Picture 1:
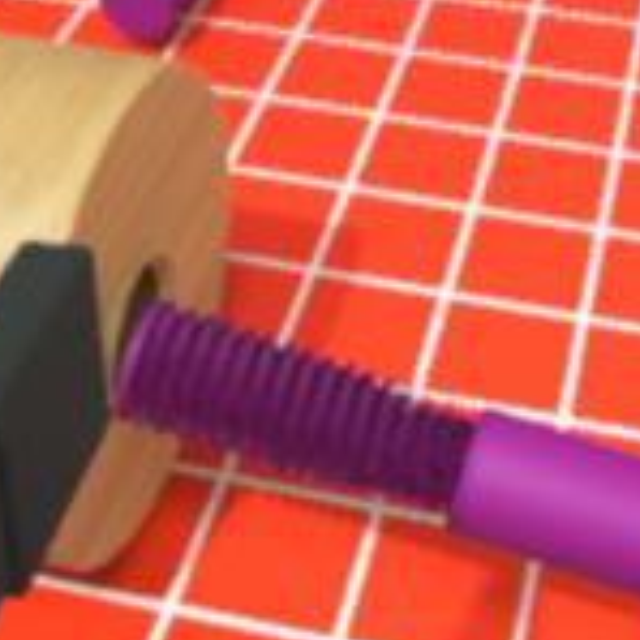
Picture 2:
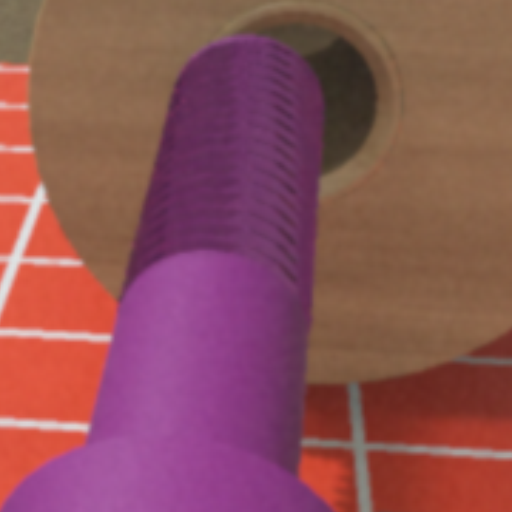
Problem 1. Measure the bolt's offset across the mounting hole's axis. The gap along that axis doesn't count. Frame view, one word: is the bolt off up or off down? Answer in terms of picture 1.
down

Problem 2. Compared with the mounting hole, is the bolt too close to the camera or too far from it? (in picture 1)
Too close

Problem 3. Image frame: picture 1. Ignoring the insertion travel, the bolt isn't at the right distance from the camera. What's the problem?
It's too close to the camera.

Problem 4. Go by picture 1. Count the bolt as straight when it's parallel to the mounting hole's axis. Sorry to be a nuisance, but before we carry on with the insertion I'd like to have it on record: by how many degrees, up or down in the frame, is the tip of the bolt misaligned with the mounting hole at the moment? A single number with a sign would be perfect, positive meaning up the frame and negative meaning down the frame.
+7°

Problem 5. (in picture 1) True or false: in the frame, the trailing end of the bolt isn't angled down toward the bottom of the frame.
False

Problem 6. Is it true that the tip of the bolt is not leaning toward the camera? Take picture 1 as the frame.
No

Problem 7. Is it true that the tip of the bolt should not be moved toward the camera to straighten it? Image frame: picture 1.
Yes

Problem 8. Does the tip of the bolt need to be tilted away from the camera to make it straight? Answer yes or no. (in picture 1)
yes
